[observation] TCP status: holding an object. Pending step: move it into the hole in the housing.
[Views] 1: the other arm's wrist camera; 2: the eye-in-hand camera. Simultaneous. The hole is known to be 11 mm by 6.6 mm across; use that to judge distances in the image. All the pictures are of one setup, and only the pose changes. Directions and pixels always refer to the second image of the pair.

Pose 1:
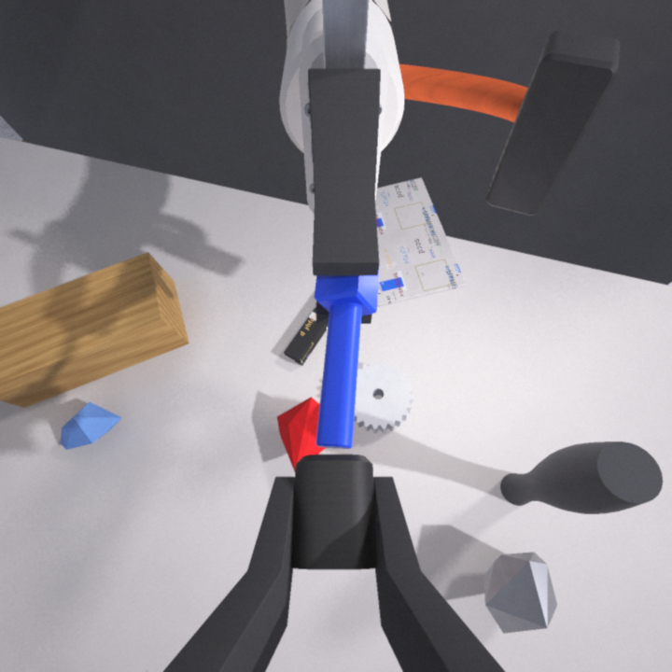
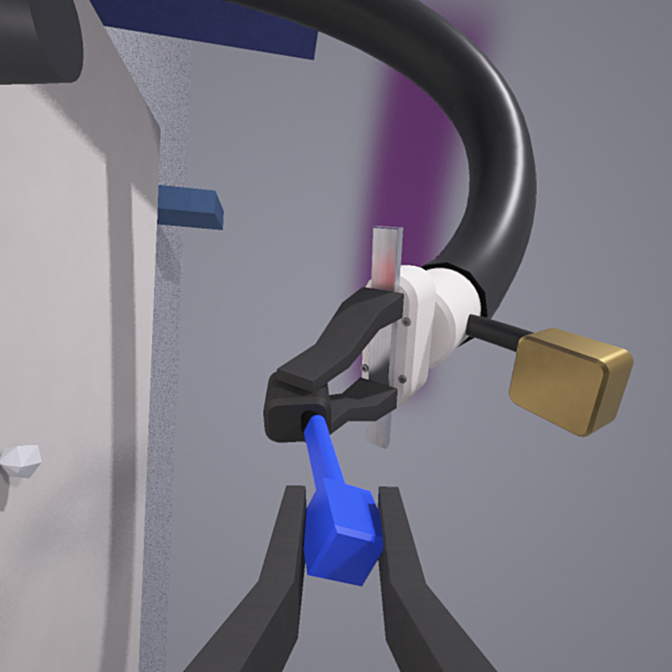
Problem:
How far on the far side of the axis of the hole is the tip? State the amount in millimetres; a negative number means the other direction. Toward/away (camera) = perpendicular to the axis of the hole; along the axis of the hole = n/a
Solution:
0

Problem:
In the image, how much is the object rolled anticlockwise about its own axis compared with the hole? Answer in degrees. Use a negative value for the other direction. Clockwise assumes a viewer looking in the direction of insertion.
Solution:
-27

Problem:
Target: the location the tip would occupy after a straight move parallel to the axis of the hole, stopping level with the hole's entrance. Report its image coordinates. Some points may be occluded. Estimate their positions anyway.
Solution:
(314, 422)

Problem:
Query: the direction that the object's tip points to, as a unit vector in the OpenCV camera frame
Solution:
[-0.18, -0.30, 0.94]

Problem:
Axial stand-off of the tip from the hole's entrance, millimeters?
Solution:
3 mm

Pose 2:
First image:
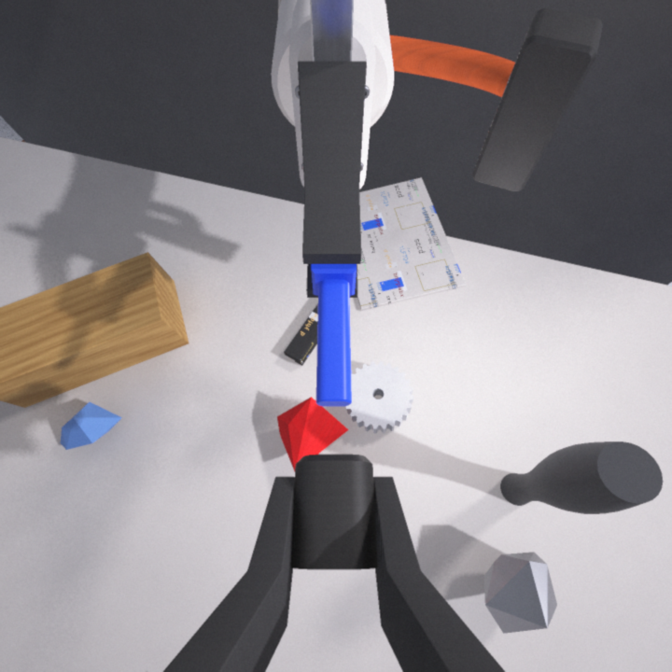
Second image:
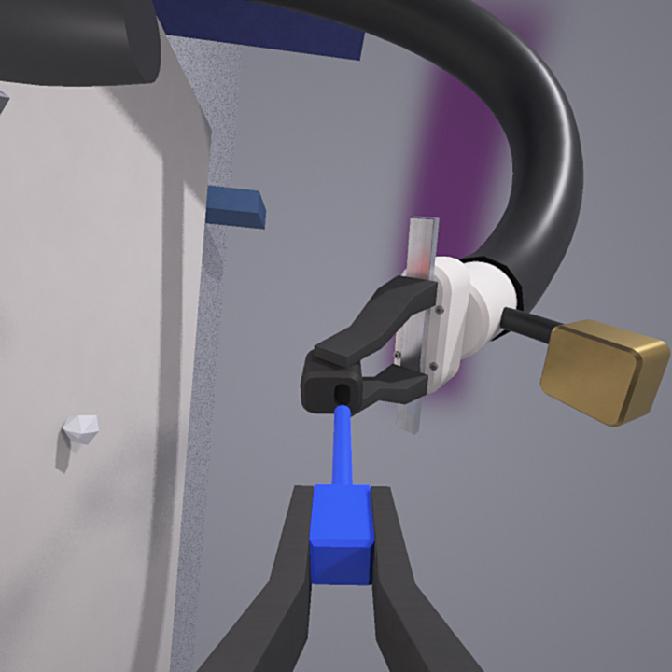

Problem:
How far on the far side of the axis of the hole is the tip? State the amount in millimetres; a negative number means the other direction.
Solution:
0

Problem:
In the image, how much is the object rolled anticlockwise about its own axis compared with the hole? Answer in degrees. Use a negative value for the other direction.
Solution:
0

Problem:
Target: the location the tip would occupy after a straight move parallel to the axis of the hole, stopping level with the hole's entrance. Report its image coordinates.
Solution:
(342, 395)

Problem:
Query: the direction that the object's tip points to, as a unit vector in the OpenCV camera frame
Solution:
[0.02, -0.39, 0.92]

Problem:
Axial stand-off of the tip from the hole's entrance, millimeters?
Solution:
15 mm

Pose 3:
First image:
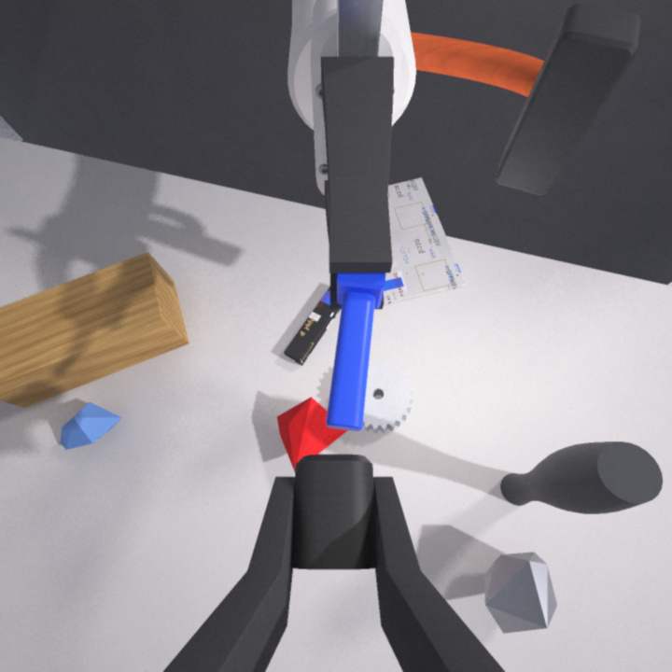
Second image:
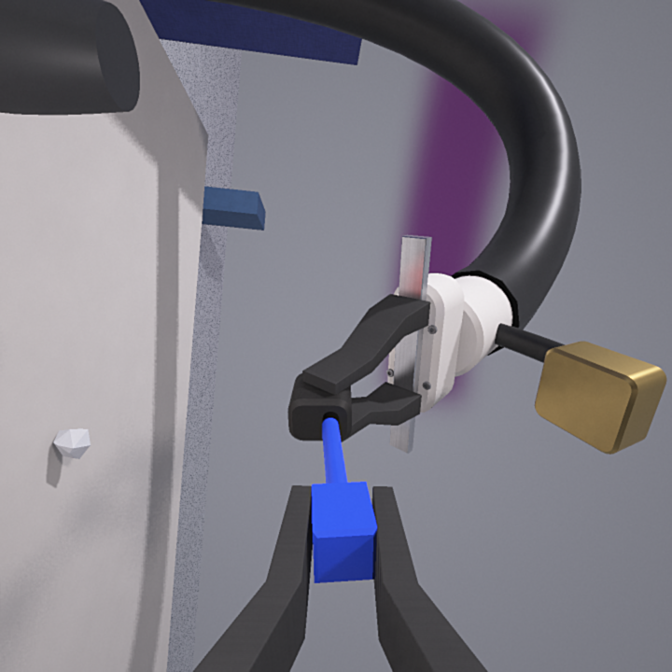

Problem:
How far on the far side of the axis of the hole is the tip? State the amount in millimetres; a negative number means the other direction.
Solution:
-3

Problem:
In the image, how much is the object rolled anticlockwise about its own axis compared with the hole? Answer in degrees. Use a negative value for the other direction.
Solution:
0

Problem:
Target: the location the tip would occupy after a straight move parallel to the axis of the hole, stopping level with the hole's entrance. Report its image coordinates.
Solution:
(330, 417)

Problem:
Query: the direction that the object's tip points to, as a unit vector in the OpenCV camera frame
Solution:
[-0.07, -0.26, 0.96]

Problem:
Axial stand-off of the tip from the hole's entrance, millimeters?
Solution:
8 mm
